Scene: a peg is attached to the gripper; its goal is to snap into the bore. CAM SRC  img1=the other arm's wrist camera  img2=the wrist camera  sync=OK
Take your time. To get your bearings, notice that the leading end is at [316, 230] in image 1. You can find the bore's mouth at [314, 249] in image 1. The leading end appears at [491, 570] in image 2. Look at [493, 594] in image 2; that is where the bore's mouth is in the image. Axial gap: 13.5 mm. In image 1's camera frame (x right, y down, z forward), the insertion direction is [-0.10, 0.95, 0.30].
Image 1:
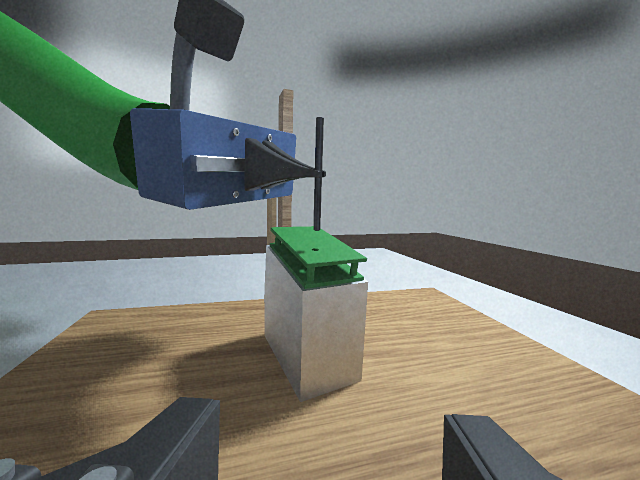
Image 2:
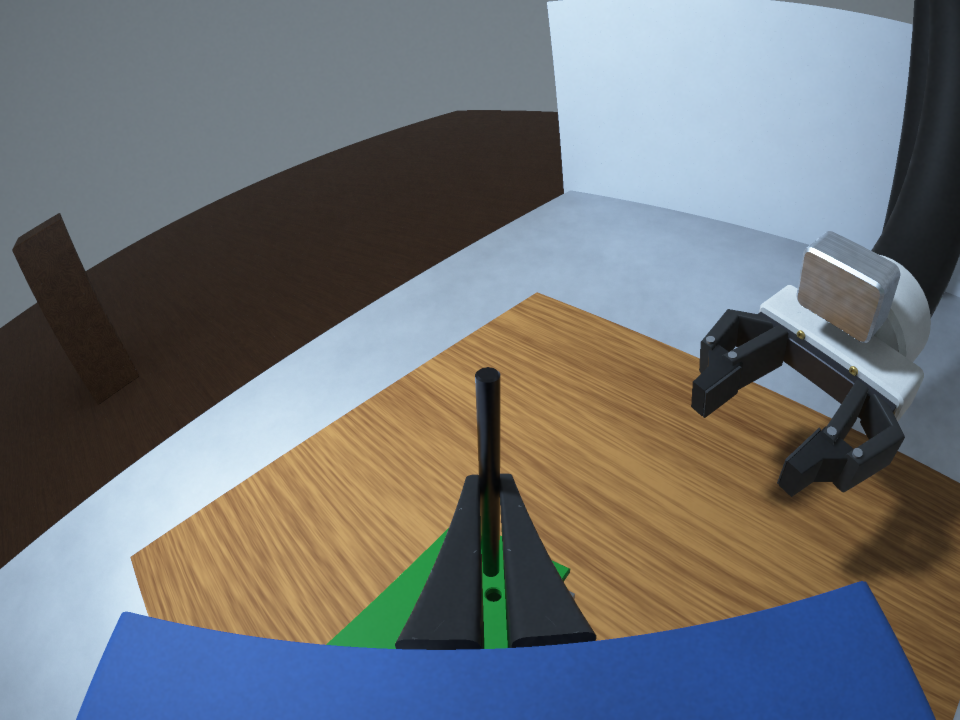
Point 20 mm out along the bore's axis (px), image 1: [317, 221]
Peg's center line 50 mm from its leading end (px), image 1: [319, 151]
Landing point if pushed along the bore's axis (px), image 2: [492, 595]
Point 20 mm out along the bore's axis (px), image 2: [492, 556]
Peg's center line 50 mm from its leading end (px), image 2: [489, 446]
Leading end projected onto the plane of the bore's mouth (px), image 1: [314, 249]
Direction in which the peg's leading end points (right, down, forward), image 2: [0.02, 0.83, 0.56]
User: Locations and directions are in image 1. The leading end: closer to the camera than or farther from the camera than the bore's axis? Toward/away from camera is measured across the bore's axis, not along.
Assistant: Farther
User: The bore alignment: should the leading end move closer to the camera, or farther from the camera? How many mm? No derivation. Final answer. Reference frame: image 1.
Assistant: Closer, 0.6 mm
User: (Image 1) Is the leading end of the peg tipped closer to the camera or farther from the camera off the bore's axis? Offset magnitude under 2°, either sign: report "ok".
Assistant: ok
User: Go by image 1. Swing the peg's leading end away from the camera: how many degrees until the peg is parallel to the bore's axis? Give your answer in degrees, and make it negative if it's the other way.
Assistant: +1
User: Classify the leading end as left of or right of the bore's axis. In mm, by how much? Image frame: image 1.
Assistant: Left, 0.1 mm
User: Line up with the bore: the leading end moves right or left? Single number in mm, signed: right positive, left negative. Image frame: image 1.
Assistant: +0.1
